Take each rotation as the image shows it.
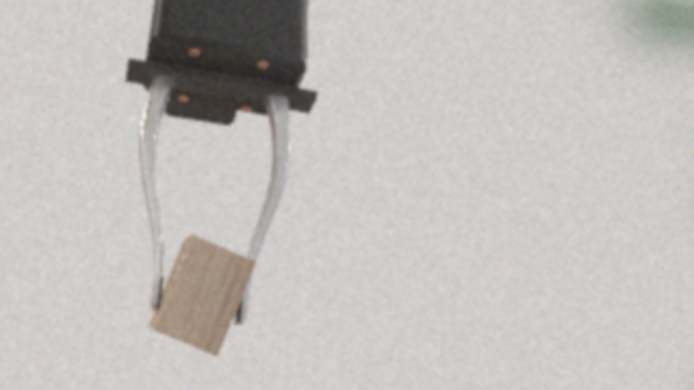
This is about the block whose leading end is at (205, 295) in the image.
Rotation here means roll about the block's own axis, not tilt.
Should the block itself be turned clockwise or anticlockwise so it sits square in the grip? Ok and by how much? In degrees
14 deg anticlockwise
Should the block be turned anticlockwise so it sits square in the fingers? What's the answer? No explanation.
Yes
